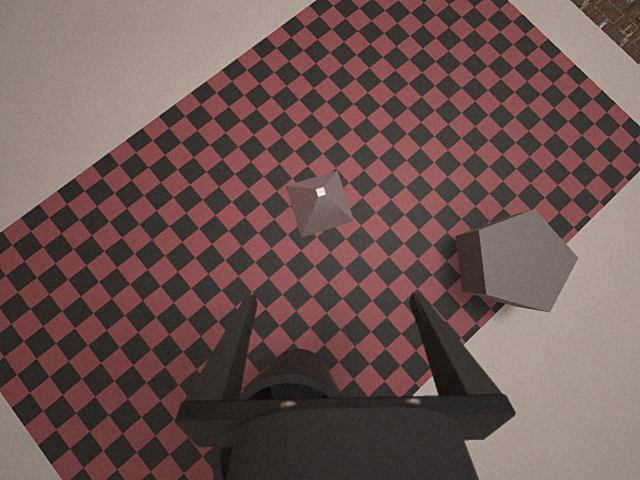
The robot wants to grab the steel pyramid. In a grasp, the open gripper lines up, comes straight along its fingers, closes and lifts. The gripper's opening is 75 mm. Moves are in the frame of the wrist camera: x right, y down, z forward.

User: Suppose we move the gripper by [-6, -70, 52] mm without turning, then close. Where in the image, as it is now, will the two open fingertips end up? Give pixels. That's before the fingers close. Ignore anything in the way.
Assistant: [266, 179] and [375, 179]

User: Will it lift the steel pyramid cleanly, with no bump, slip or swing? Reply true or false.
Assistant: false
